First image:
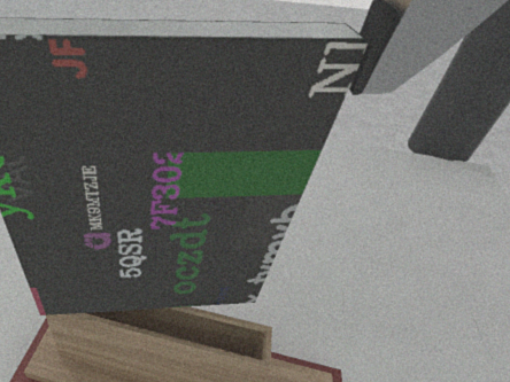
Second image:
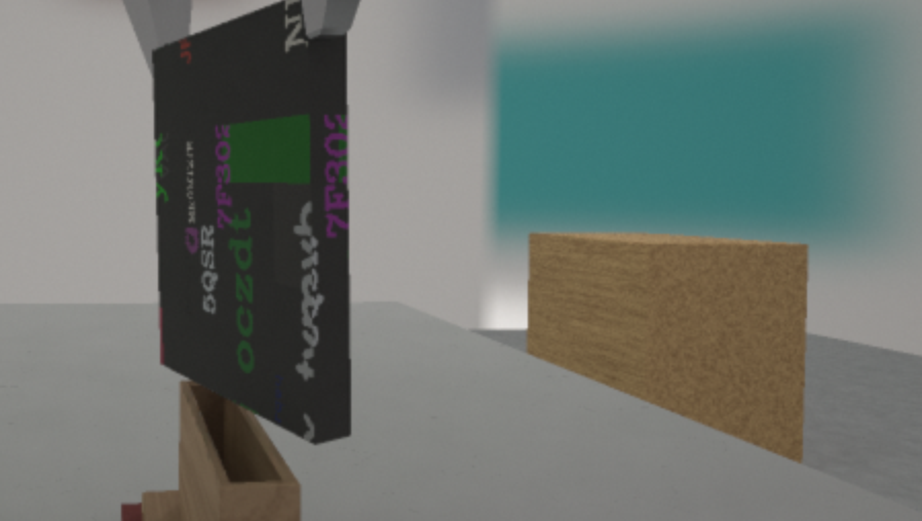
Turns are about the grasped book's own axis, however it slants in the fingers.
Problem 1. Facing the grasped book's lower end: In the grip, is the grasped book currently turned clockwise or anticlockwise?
clockwise
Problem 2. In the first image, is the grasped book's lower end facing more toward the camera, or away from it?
away
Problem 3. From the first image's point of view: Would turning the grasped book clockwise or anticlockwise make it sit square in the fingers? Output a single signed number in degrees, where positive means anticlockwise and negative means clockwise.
-5
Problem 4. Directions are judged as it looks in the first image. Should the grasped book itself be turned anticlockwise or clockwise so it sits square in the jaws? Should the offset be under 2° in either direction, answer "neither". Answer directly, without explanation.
clockwise
